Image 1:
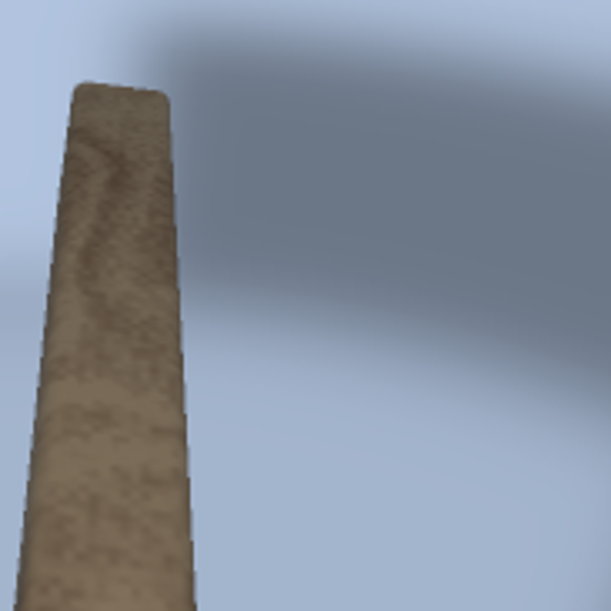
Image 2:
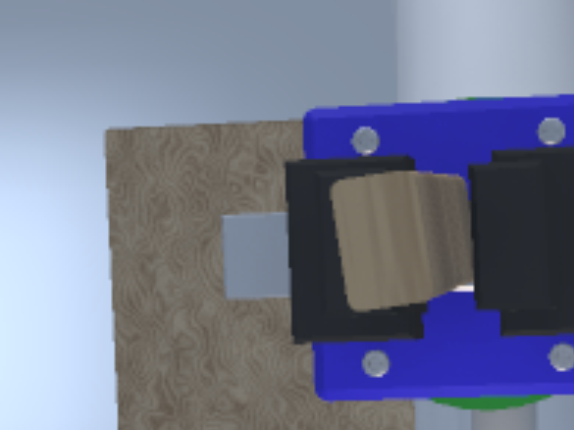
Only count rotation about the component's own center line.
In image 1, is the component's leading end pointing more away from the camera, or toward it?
Away
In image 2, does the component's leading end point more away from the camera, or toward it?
Toward
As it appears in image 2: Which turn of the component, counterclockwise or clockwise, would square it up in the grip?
Clockwise
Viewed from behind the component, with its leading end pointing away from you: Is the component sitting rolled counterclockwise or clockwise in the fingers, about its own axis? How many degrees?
Clockwise, 6 degrees
